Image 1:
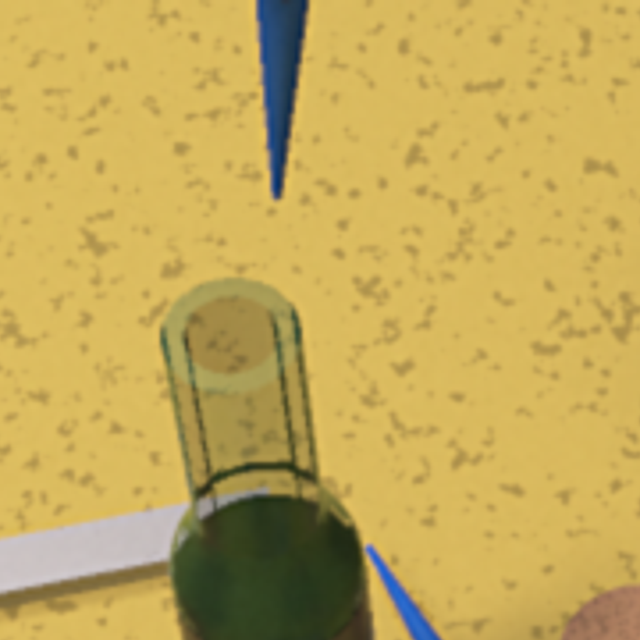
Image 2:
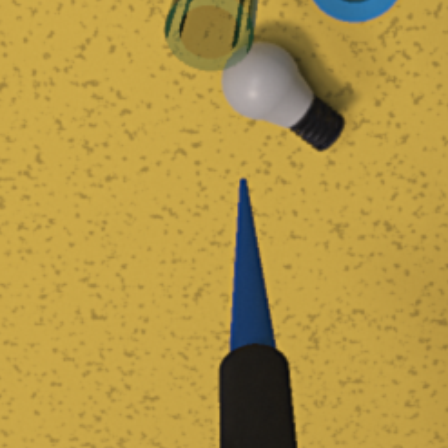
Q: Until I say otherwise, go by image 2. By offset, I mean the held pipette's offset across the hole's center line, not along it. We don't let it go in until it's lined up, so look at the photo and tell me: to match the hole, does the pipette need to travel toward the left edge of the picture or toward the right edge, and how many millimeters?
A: Toward the left edge, 10 mm

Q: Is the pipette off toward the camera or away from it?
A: away

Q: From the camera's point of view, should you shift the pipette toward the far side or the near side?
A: The near side

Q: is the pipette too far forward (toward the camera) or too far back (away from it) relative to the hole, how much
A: too far back, 6 mm

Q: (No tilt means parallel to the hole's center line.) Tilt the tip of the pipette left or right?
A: Right
